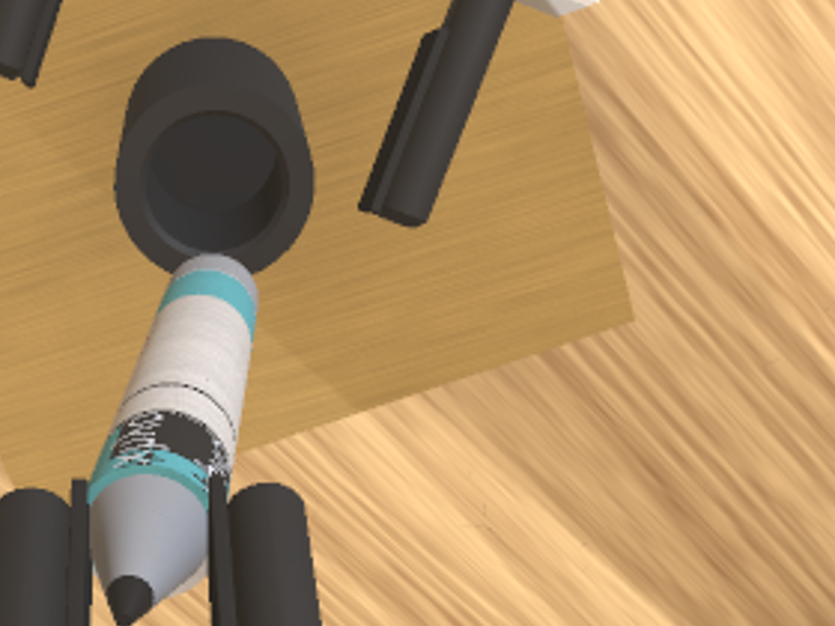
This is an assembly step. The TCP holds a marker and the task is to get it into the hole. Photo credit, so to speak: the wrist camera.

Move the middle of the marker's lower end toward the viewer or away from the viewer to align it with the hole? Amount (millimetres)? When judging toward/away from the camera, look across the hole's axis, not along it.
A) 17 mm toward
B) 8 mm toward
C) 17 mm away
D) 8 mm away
A
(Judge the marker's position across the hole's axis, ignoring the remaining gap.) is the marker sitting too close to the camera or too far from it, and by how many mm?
too far from the camera, 17 mm
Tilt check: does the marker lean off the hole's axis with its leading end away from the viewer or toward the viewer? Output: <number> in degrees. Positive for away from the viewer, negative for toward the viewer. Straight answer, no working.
5
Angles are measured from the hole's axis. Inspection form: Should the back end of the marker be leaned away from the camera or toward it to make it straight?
The back end should be leaned 5° away from the camera.
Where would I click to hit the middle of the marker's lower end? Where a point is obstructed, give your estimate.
(212, 299)
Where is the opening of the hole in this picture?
(214, 186)
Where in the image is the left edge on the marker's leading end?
(171, 300)
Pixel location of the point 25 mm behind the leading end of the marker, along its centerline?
(201, 338)
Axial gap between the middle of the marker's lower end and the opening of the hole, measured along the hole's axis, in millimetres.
9 mm
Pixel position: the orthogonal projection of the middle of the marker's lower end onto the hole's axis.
(214, 201)
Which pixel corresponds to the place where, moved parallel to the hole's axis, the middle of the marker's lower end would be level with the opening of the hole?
(211, 281)
